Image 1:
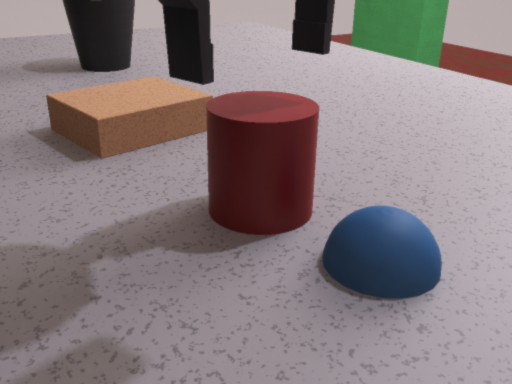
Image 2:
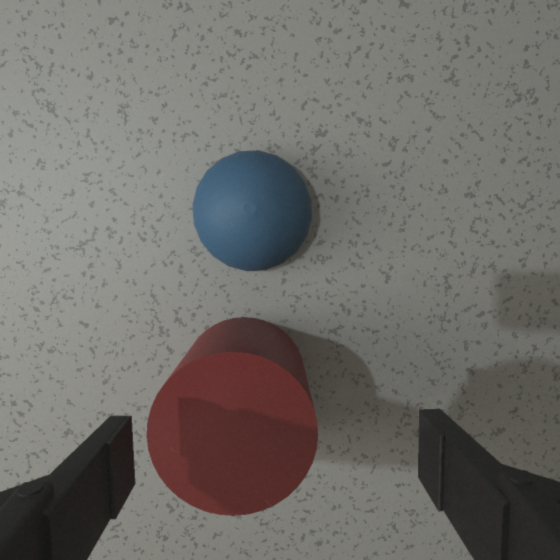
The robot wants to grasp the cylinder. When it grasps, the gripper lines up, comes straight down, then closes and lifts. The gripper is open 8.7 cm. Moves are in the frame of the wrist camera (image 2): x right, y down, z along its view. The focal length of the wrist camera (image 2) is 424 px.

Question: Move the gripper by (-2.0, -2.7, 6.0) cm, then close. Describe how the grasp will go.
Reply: It slips out as the fingers close.

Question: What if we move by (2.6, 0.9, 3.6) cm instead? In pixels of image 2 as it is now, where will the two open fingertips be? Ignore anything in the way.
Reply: (231, 435) and (453, 430)

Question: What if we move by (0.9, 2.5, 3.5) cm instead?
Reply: (188, 478) and (412, 473)

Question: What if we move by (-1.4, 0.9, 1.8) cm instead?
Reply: (112, 455) and (361, 450)
